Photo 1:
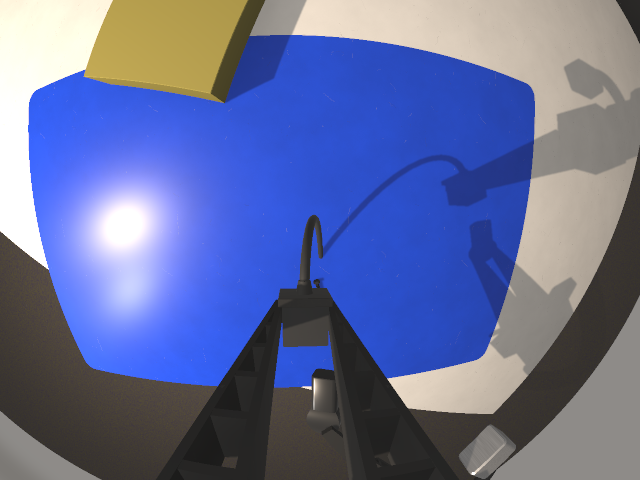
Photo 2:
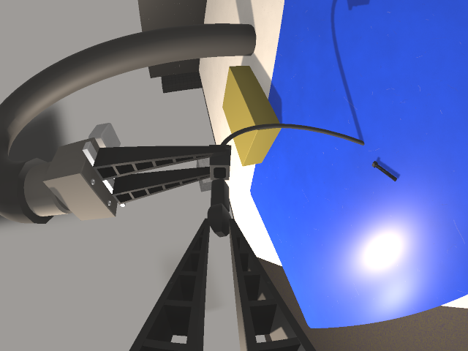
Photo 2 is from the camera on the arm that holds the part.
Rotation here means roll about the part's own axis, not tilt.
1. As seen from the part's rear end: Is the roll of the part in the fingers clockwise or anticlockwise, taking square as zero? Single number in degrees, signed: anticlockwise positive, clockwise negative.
+23

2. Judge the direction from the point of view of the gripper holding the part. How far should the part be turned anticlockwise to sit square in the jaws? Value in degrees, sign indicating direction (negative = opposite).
-23

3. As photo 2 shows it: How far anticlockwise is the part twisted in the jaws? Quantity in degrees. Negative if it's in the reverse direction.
+23

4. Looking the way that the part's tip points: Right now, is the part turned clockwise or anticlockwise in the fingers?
Anticlockwise
